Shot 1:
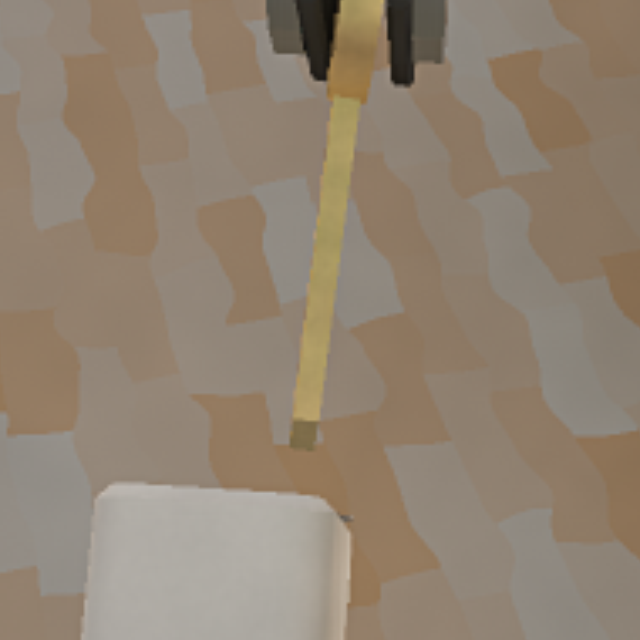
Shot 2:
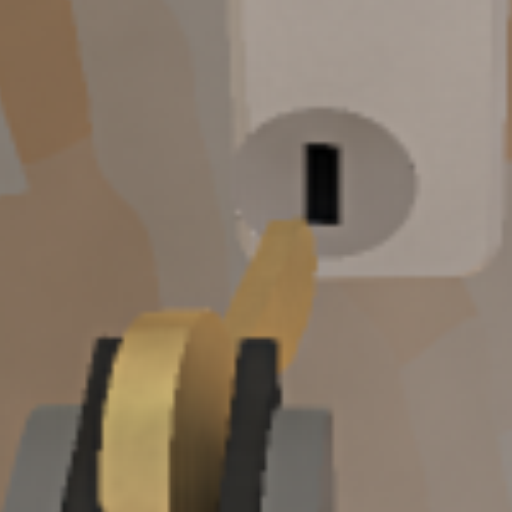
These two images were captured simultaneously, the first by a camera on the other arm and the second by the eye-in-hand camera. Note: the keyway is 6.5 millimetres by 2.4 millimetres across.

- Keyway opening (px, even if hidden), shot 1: (280,514)
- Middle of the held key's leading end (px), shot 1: (301,447)
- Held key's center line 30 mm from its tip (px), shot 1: (347,86)
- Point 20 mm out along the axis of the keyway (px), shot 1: (299,278)
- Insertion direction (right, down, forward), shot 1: [-0.06, 0.98, -0.16]
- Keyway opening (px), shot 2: (323,184)
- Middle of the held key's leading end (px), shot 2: (299,251)
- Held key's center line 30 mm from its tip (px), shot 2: (214,448)
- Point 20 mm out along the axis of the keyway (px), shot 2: (304,396)
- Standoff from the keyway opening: 5.8 mm
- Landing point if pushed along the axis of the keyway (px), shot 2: (304,194)
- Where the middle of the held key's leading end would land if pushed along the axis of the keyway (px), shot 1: (296,516)
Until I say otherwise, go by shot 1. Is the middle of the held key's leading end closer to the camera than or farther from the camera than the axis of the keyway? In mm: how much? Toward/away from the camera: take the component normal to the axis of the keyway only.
Farther, 0.7 mm
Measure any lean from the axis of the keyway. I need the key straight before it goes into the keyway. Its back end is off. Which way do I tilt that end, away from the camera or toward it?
Away from the camera.
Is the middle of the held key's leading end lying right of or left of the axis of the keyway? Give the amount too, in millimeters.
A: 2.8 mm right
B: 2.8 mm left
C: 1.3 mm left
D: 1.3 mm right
D
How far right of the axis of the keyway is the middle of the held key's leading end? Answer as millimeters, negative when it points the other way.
1.3
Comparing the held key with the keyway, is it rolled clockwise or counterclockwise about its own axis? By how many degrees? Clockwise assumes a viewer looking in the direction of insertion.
Counterclockwise, 7°
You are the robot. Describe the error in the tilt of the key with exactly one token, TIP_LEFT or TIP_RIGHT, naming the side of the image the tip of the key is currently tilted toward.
TIP_LEFT
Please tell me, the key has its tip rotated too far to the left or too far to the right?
Too far to the left.
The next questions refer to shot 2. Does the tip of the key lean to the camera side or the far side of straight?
It leans to the far side, by 19°.
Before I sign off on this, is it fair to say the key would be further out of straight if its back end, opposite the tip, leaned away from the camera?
No
